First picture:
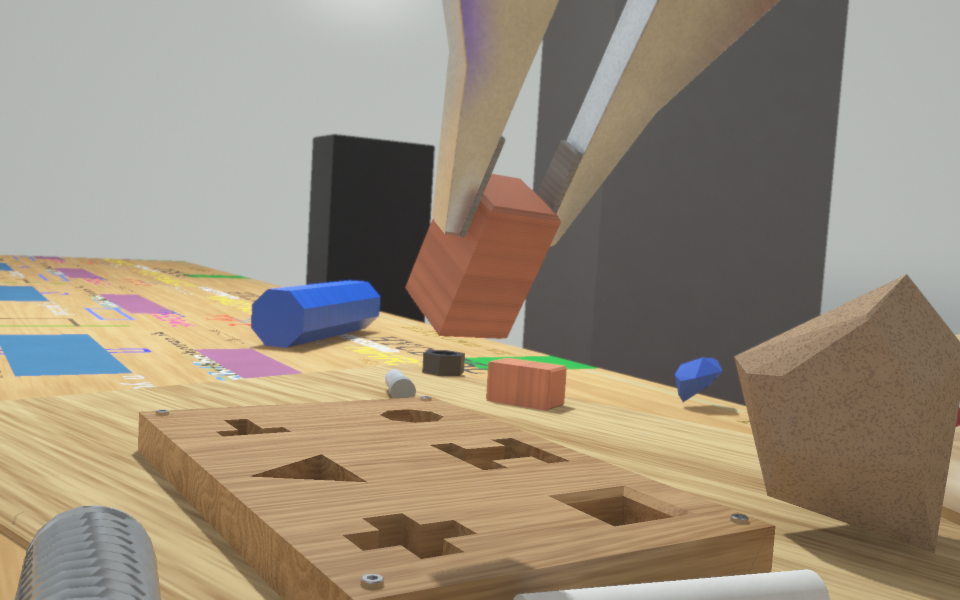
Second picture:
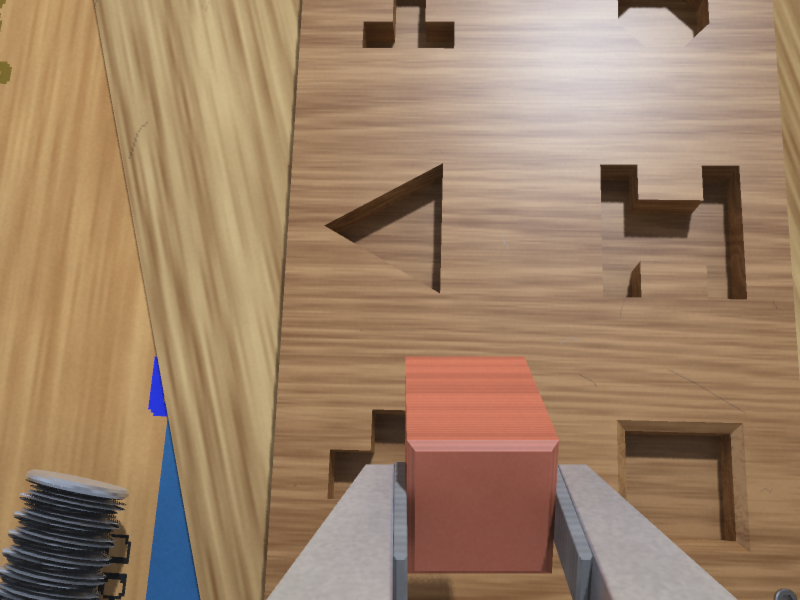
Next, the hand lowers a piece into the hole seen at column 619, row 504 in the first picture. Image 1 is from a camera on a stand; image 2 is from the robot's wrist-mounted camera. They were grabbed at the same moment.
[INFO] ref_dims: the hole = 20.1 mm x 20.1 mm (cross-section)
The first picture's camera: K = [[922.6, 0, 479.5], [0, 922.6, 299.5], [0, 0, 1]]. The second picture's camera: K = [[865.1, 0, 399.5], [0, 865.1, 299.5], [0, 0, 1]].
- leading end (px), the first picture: (454, 316)
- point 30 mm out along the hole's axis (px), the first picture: (629, 376)
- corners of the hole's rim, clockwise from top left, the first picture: (558, 497), (623, 488), (682, 512), (615, 522)
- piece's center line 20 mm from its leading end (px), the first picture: (489, 235)
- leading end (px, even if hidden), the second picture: (463, 408)
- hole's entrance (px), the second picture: (682, 485)
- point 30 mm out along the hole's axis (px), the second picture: (733, 481)
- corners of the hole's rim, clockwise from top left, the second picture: (626, 429), (733, 432), (739, 542), (629, 538)
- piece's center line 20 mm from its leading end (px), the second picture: (474, 471)
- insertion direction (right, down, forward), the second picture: [0.05, 0.23, 0.97]
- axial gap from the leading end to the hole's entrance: 42.6 mm
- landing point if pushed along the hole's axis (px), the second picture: (459, 431)
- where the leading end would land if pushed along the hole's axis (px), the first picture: (442, 514)
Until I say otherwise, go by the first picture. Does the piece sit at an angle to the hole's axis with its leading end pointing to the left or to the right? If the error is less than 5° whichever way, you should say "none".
left
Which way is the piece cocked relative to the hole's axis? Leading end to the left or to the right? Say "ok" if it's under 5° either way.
left
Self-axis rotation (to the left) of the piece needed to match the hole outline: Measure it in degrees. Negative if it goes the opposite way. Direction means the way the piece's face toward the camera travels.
1
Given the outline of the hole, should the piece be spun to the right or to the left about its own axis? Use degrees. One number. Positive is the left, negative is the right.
1
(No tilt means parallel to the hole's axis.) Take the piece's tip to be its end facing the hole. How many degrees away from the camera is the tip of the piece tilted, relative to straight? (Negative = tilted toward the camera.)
21°
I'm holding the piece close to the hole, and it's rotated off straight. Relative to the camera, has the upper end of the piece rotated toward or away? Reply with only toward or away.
toward
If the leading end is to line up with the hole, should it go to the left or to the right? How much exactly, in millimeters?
39.1 mm right
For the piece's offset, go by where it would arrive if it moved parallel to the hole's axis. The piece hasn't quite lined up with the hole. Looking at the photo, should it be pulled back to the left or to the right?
It should be pulled back to the right.
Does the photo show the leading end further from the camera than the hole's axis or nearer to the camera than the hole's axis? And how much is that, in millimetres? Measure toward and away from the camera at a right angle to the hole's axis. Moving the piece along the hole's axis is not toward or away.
18.4 mm nearer
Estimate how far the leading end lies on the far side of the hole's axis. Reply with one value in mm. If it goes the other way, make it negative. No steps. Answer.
-18.4
